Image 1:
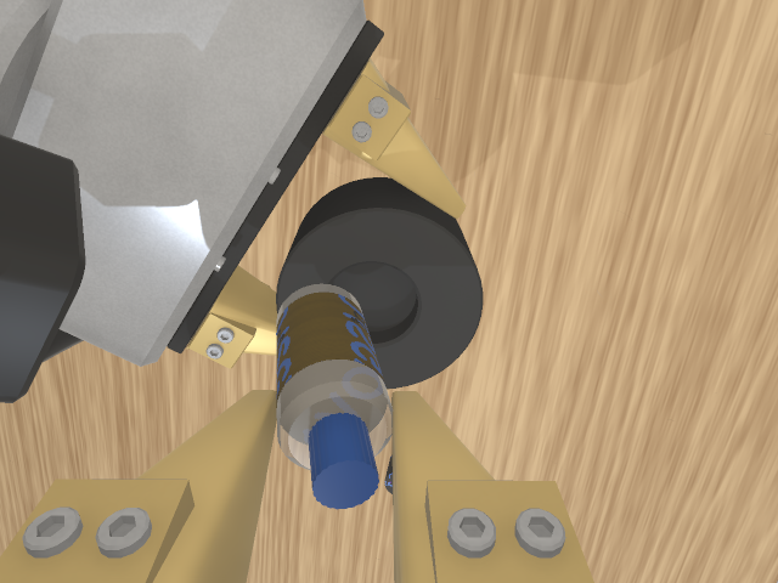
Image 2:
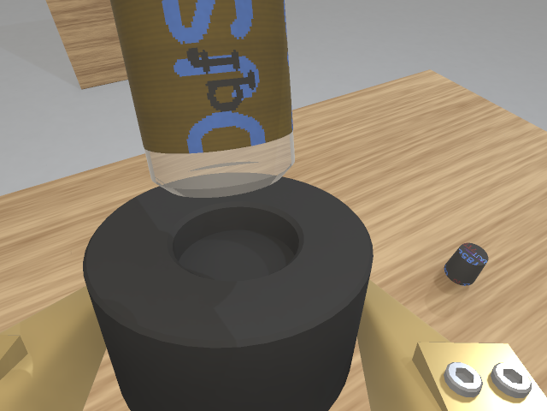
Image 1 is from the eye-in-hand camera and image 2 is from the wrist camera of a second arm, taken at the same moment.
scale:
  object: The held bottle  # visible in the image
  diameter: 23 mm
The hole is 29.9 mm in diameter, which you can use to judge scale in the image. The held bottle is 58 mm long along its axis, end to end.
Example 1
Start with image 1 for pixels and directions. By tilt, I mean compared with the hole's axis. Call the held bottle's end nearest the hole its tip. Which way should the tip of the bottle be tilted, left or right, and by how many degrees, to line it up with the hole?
Right, 11 degrees
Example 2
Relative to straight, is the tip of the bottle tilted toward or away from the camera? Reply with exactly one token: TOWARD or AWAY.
AWAY
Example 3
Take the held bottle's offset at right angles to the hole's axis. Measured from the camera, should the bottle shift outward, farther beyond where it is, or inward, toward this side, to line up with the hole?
Outward
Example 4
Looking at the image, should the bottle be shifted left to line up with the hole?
No
